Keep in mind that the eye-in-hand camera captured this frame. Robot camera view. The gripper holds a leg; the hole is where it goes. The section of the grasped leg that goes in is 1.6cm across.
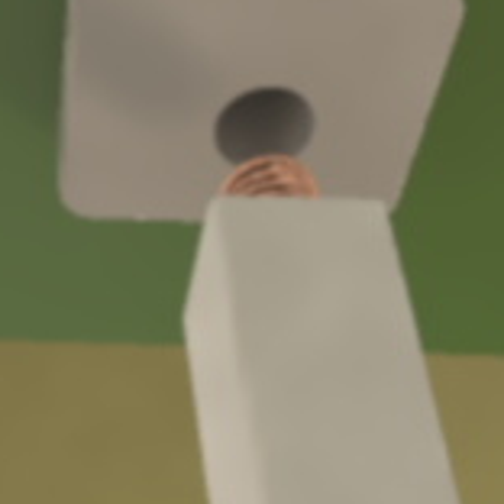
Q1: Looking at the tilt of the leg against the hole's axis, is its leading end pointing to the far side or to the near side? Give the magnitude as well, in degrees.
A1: 0°
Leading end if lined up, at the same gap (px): (269, 170)
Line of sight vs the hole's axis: 40°
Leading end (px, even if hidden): (266, 191)
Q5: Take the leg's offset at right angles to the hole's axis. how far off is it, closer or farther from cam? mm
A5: farther, 4.2 mm
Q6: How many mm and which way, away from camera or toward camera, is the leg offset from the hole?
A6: 4.2 mm away from the camera.
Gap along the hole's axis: 10.0 mm
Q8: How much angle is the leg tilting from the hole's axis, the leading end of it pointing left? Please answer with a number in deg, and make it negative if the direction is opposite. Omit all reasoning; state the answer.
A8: 2
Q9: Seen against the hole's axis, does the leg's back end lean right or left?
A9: Right
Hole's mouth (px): (263, 129)
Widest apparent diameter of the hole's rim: 104 px
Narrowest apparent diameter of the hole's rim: 81 px
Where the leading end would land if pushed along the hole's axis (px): (260, 150)
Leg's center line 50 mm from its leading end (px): (310, 424)
